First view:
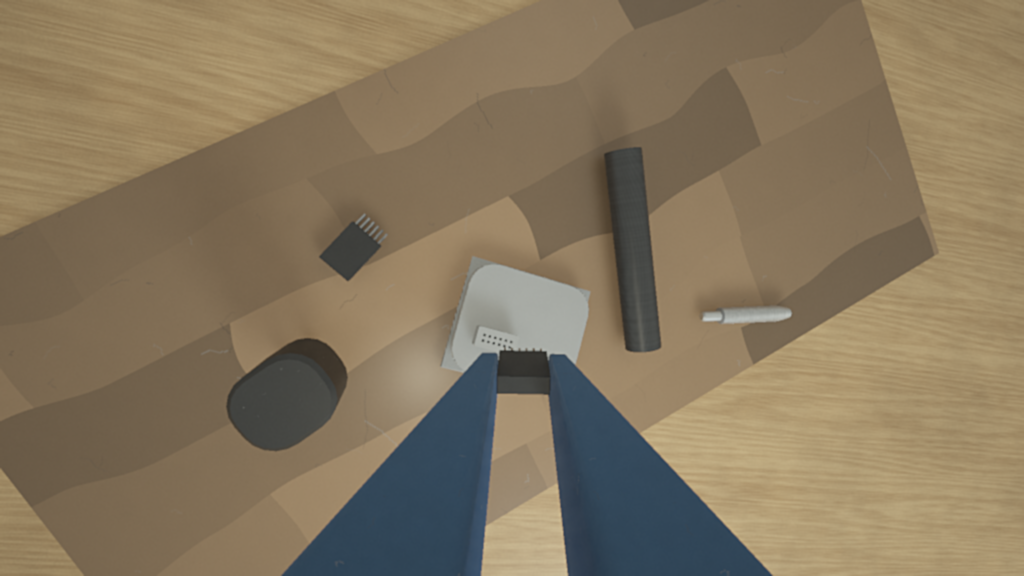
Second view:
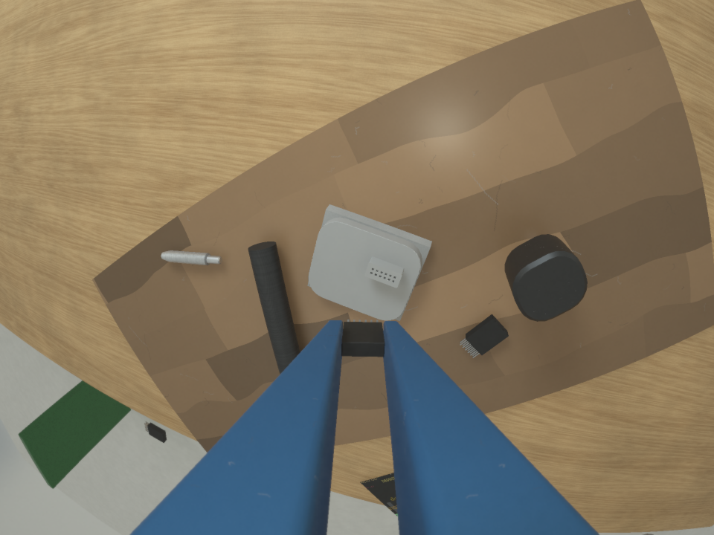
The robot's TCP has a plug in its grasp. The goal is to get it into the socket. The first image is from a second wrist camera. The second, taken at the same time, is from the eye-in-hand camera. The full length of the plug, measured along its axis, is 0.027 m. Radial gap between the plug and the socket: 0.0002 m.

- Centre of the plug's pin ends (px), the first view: [522, 352]
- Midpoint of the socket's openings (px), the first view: [497, 341]
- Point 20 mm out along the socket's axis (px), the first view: [507, 346]
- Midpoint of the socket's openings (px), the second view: [383, 275]
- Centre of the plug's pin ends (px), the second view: [362, 323]
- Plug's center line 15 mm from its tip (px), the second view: [362, 336]
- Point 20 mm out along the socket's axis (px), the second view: [375, 293]
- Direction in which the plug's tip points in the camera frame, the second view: [0.02, -0.23, 0.97]
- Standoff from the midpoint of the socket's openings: 45.0 mm
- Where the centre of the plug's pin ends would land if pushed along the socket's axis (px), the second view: [382, 276]
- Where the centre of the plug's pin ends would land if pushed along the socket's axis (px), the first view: [497, 339]
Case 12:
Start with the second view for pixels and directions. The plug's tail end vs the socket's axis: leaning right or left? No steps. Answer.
Right
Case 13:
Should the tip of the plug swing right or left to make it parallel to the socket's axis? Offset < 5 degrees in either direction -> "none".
Right
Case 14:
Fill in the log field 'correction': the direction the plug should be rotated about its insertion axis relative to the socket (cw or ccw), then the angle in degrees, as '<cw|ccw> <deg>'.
cw 16
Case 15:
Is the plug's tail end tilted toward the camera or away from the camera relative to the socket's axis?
Toward
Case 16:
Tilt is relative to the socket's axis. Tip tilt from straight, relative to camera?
18° away from the camera.
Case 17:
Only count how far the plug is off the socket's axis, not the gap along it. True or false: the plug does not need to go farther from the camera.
True
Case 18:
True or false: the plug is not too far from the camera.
False
